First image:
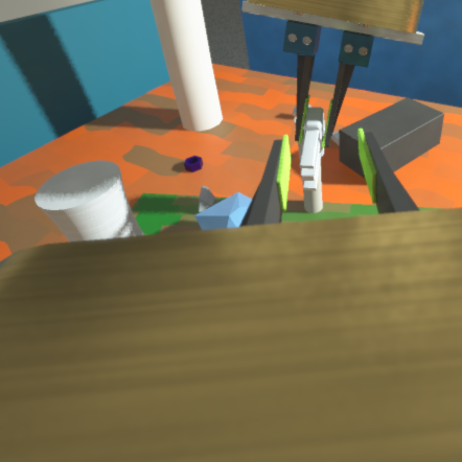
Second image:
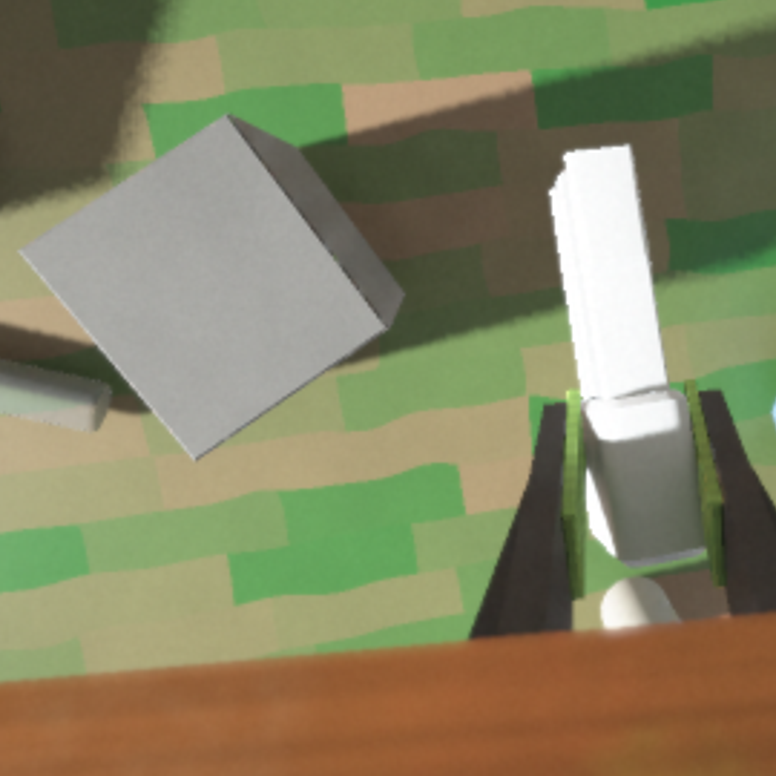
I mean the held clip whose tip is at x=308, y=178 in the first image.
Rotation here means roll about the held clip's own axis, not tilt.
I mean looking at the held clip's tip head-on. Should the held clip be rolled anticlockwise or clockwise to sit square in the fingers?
Clockwise
